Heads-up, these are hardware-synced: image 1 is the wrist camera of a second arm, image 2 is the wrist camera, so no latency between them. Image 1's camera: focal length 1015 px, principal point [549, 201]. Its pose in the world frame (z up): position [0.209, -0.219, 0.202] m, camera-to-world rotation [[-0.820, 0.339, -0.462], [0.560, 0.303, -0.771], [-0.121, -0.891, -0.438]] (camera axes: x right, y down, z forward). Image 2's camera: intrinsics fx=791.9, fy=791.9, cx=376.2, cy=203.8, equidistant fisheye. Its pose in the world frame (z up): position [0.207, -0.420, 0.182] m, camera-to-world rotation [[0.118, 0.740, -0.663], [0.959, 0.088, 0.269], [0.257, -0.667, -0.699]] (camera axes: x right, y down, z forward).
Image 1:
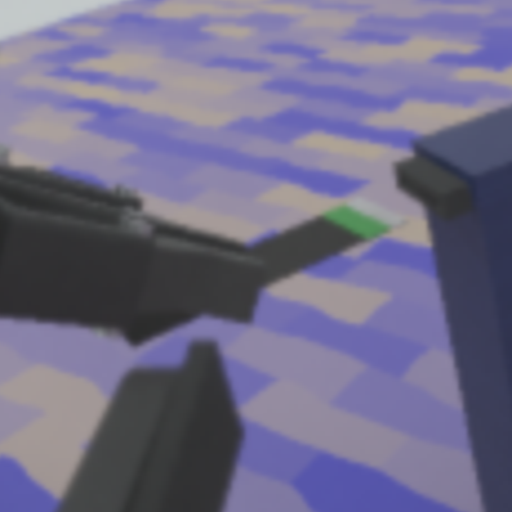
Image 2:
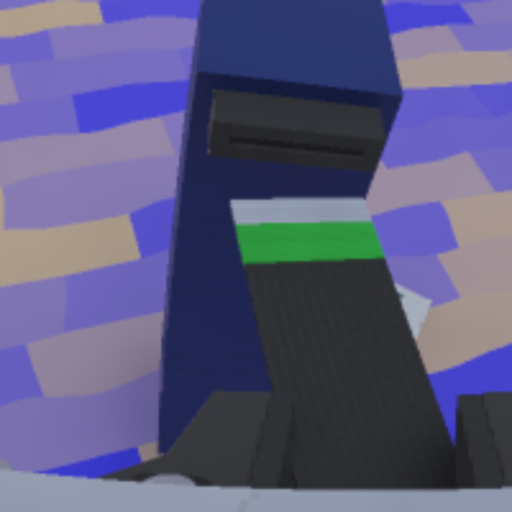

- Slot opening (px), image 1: [418, 191]
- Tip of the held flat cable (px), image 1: [383, 209]
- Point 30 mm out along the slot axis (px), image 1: [286, 242]
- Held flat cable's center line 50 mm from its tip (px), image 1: [157, 309]
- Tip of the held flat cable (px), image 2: [298, 200]
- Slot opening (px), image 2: [296, 147]
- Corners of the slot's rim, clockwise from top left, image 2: [229, 137], [363, 151], [361, 157], [228, 144]
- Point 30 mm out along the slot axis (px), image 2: [311, 341]
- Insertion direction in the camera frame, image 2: [-0.12, -0.74, 0.66]
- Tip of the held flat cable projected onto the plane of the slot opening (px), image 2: [295, 153]
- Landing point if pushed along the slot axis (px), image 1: [419, 195]
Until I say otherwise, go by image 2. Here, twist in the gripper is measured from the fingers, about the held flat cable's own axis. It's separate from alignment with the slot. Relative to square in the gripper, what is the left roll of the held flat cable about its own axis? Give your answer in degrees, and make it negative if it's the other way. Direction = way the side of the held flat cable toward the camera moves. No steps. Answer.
-16
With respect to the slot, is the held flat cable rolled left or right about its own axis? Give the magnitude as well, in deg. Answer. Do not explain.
Right, 1°
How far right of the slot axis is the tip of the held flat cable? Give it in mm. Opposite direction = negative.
-0.2
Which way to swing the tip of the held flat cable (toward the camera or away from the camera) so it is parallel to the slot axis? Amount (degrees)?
Away, 1°
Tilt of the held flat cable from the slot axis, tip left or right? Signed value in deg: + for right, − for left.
-9
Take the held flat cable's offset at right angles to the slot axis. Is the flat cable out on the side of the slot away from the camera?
Yes
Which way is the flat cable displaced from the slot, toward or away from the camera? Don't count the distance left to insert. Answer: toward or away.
away
